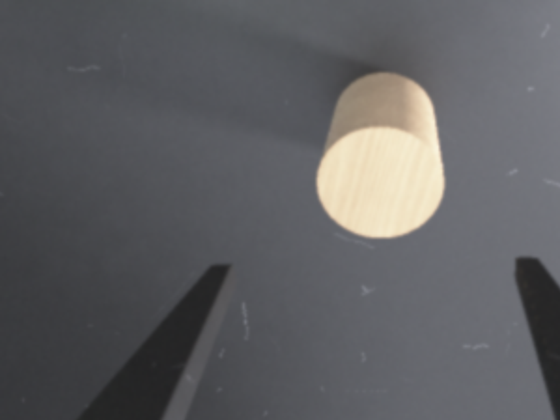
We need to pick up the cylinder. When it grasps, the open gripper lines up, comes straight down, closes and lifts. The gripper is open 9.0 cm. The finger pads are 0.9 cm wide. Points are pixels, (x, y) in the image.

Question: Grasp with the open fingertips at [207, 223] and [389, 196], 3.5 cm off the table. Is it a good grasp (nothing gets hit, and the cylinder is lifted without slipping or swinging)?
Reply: No
